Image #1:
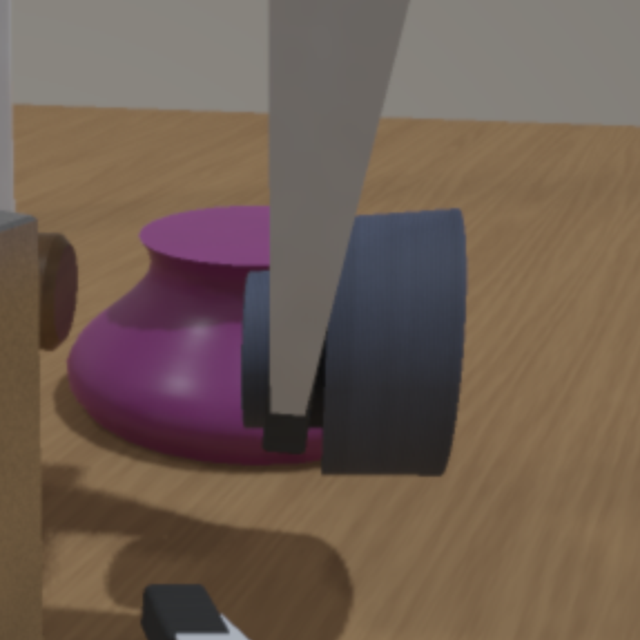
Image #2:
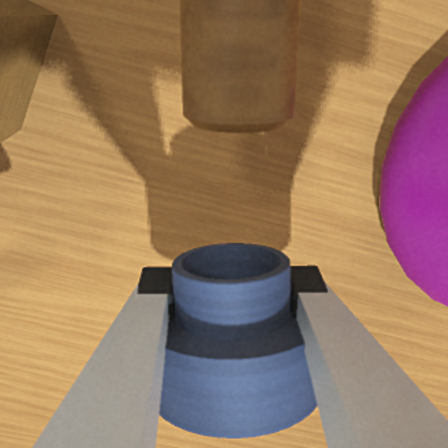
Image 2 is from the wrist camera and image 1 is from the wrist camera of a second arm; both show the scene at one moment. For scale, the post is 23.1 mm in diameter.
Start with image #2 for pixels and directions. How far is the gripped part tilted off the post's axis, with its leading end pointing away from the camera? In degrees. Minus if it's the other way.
5
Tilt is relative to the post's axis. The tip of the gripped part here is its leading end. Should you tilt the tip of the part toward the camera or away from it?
toward
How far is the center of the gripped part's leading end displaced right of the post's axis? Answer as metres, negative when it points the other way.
-0.0013
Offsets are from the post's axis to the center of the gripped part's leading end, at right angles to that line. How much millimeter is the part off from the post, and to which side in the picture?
1.3 mm to the left
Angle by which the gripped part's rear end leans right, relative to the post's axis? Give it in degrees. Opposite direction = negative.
2
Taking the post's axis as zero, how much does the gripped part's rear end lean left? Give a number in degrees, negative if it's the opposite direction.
-2
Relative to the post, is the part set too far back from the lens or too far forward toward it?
Too far back from the lens, 9.3 mm.
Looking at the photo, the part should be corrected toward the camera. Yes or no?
Yes
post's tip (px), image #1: (66, 293)
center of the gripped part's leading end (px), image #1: (246, 351)
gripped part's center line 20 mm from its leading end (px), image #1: (358, 348)
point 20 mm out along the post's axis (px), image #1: (166, 298)
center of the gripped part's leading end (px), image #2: (230, 261)
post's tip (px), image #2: (238, 123)
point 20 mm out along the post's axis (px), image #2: (237, 213)
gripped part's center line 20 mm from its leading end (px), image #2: (232, 332)
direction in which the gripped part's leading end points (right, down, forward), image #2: [-0.04, -0.95, -0.32]
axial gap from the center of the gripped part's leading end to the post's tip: 0.0361 m
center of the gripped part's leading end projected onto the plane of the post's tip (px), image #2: (232, 115)
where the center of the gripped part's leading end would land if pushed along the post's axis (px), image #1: (65, 339)
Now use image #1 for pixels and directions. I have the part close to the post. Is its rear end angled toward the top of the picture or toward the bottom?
Top
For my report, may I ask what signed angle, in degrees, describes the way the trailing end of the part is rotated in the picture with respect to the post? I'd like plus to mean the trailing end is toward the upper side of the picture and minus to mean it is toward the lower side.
+5°
